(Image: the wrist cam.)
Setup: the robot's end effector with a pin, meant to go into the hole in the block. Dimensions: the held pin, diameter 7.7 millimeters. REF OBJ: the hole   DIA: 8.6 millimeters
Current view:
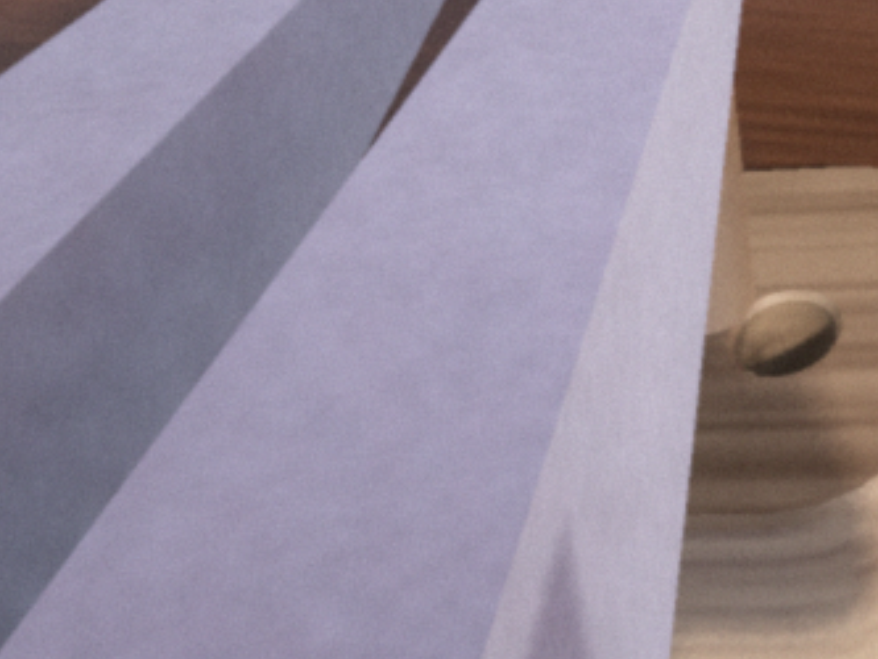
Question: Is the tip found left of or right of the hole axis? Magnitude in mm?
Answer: 5.4 mm left
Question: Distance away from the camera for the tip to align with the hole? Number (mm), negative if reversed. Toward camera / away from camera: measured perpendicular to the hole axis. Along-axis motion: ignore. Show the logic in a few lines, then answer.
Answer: Tip at (705, 299), hole at (784, 332)
Gap along the axis ≈ 10.2 mm
Pushed straight in, it lands at (730, 400)
Its miss has a component of 48.6 px towards the camera
Scale that way ≈ 8.85 px/mm
Offset = 48.6 / 8.85 = 5.5 mm
=> 5.5
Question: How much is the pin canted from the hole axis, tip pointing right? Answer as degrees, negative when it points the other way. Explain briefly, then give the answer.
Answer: Tip at (705, 299)
10 mm back along its center line: (692, 192)
If it were straight, that would be at (679, 195)
The difference has a component of 13.1 px right
At about 13.79 px/mm, that's 13.1 / 13.79 = 0.9 mm
Its back end leans asin(0.9 / 10) = 5° that way, so its tip points left
=> -5
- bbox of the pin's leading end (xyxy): [655, 265, 755, 335]
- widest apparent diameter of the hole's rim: 106 px
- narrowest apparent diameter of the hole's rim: 72 px
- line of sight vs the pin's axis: 50°
